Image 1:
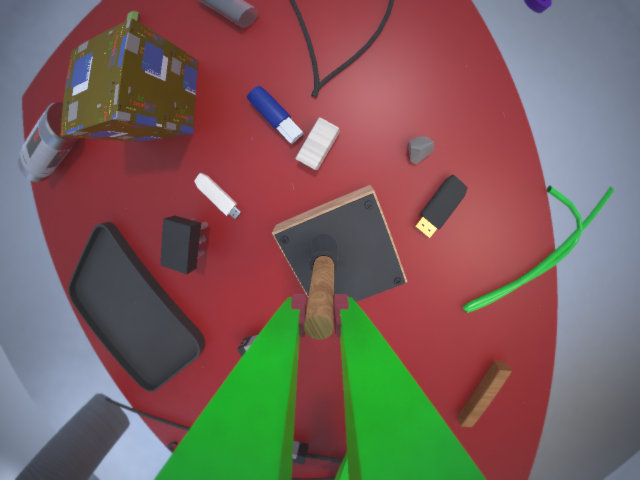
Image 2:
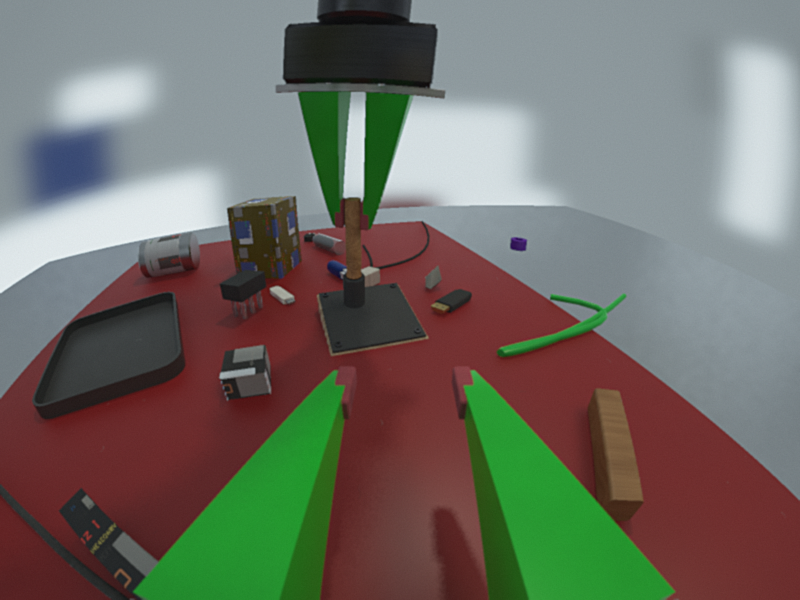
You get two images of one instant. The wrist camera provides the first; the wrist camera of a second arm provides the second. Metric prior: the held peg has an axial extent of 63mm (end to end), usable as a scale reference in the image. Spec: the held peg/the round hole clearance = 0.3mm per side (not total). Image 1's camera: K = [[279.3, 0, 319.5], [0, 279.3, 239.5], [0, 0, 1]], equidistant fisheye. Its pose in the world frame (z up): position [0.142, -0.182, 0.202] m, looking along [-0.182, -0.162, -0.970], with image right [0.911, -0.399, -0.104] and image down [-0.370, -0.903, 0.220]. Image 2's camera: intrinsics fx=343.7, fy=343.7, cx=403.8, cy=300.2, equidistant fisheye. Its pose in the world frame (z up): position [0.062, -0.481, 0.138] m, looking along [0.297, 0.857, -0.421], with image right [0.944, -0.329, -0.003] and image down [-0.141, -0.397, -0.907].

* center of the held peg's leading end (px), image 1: [323, 265]
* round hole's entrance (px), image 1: [323, 264]
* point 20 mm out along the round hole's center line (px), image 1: [323, 281]
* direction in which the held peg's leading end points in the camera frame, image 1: [0.05, -0.32, 0.95]
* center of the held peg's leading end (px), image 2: [354, 275]
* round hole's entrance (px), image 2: [353, 275]
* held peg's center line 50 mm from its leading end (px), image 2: [353, 215]
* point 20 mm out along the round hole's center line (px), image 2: [353, 254]
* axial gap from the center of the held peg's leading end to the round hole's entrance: 0.0007 m
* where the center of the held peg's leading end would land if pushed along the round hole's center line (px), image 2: [354, 276]
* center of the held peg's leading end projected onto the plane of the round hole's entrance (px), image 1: [323, 264]
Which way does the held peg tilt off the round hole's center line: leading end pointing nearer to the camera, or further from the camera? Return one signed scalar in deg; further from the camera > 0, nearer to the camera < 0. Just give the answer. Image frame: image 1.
5
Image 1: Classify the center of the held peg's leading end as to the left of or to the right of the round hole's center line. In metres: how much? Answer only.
right, 0.0002 m
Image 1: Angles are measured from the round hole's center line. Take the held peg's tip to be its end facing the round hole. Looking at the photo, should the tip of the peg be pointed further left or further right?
It should be pointed further left.
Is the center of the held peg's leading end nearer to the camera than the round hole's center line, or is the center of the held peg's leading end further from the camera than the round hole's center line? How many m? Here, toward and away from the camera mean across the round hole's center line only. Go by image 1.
further, 0.0001 m
